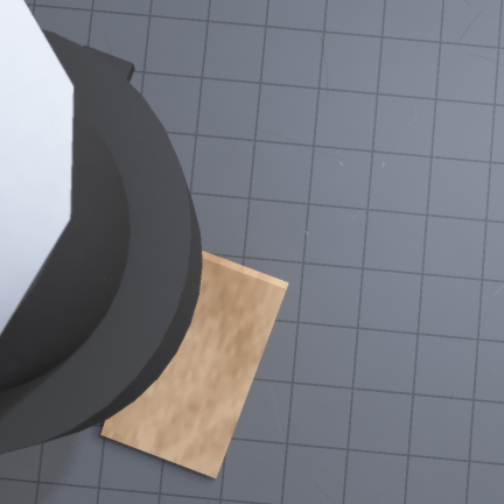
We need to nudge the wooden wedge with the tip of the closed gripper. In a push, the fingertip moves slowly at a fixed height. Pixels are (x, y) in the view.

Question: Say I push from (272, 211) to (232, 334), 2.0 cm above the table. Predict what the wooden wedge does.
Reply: It slides, and turns clockwise by about 20° (seen from above).
